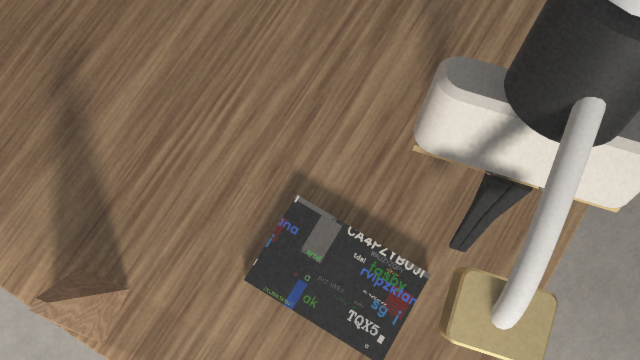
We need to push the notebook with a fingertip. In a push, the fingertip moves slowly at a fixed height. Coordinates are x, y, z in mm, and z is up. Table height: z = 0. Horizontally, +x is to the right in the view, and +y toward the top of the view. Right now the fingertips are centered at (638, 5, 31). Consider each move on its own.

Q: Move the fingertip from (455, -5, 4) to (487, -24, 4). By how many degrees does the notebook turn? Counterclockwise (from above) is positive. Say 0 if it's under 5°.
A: 9

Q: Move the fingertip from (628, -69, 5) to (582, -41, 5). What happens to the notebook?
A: It slides along with almost no turn.

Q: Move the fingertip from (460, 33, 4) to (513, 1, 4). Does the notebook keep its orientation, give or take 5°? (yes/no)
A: yes

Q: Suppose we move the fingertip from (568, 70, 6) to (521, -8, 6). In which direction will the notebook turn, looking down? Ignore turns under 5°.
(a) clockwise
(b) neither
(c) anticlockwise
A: c

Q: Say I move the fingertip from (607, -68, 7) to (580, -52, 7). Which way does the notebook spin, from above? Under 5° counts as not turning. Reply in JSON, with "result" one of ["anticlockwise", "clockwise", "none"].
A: {"result": "none"}

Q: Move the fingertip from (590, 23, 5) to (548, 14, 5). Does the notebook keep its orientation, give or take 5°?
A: No

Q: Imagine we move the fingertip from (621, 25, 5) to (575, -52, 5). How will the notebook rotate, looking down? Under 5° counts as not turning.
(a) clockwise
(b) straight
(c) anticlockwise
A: a

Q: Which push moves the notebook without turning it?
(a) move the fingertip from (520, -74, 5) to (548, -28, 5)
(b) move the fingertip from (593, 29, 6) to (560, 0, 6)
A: (b)

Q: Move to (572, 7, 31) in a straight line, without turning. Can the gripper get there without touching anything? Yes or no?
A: Yes

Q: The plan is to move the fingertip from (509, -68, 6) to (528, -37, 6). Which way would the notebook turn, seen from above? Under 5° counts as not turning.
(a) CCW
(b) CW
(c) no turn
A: c
